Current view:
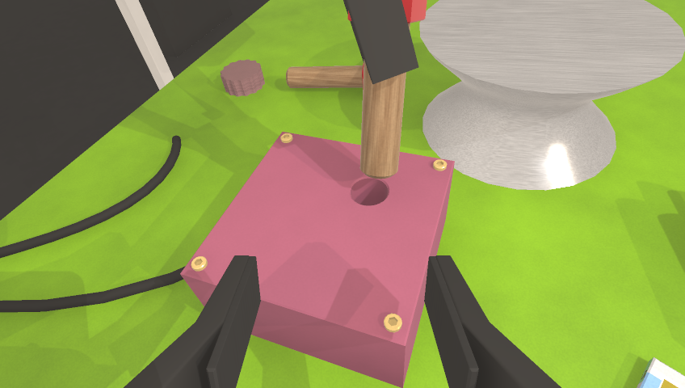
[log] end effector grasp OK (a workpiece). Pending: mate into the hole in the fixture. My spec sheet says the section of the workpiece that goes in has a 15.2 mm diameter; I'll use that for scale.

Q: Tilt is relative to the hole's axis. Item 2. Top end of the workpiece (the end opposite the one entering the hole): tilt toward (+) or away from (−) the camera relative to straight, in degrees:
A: -21°
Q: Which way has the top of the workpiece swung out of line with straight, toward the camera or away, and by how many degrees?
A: Away from the camera, 21°
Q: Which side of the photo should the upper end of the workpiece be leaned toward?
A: The left.
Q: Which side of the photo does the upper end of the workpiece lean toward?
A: The right.
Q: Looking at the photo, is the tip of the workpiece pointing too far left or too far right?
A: It's pointing too far left.
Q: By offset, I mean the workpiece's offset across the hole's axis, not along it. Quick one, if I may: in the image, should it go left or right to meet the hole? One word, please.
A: left
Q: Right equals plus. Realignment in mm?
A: -4.3 mm
